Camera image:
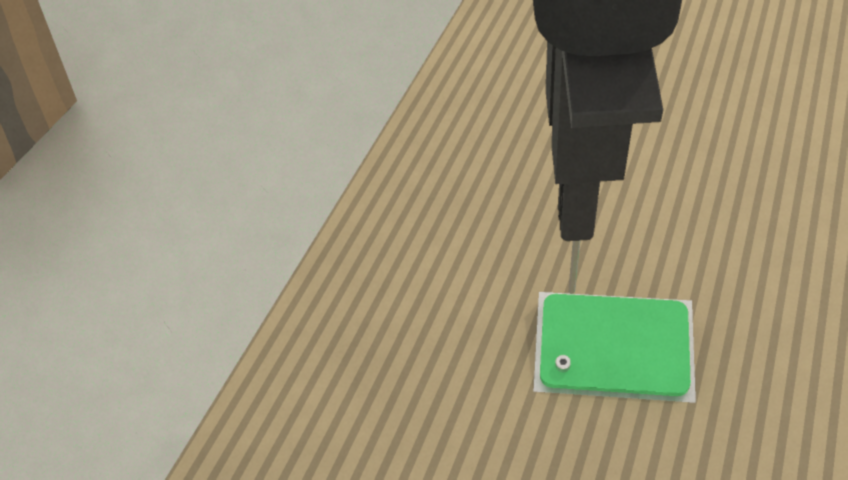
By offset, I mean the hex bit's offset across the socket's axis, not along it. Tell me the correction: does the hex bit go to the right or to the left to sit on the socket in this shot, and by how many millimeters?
To the left, 1 millimeter
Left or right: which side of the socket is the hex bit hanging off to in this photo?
right
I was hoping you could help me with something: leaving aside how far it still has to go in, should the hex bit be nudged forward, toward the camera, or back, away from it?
forward
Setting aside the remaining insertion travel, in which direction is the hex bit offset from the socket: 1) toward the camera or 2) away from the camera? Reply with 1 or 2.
2
